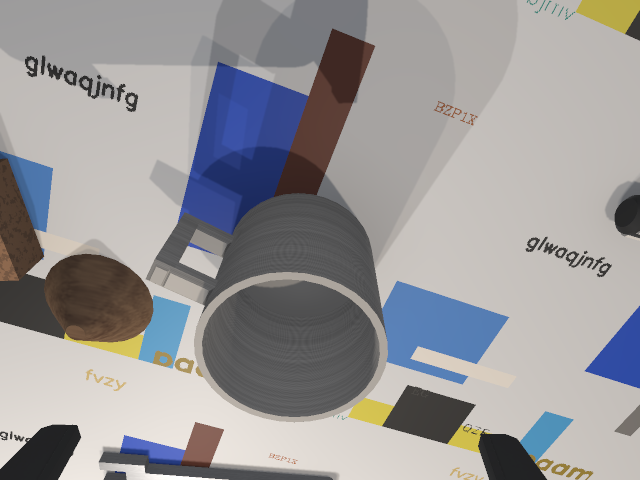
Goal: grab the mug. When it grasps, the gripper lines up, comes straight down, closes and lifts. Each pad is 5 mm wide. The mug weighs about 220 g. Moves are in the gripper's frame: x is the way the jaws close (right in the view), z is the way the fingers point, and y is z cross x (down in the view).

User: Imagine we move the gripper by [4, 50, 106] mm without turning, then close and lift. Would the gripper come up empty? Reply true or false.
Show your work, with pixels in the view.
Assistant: Open fingertips: [208, 324] and [409, 328]
Their height above the table: 52 mm
Way in: clear.
The fingers overlap it by 30 mm from their tips.
Width at the pads: 82 mm
Once gripped, the pads press on it about 10° from head-on.
Weight: about 220 g
Center of mass: [287, 287], 11 mm horizontally from the middle of where it's gripped
The pads can hold that.
Answer: false

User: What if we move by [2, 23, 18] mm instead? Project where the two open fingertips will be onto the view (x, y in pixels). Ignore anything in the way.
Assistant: [129, 432] and [455, 439]

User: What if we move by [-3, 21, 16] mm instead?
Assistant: [111, 435] and [443, 443]
